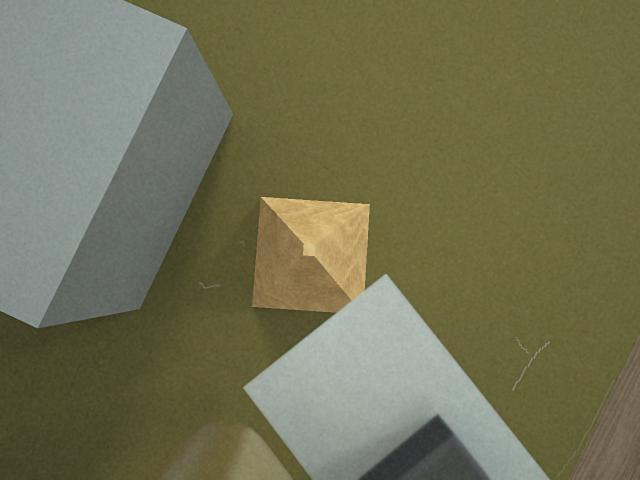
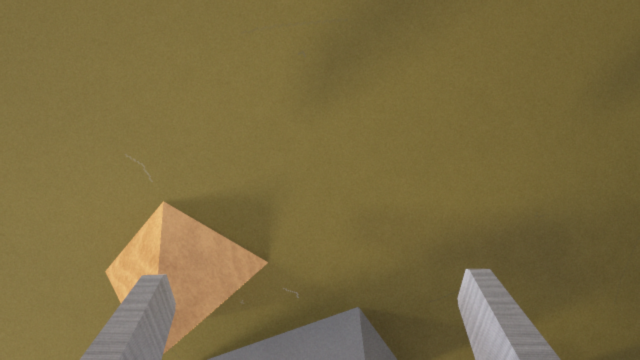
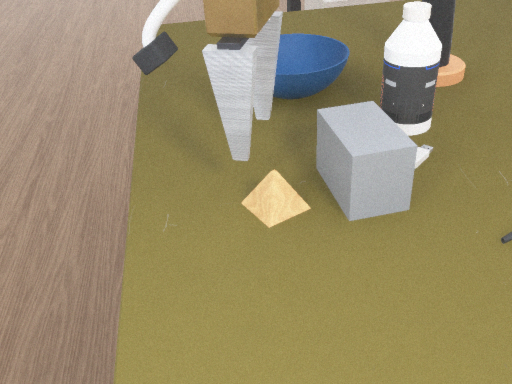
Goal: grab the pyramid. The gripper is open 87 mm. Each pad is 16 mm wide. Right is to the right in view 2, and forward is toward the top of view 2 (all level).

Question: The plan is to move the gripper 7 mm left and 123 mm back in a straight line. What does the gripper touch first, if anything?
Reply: The block
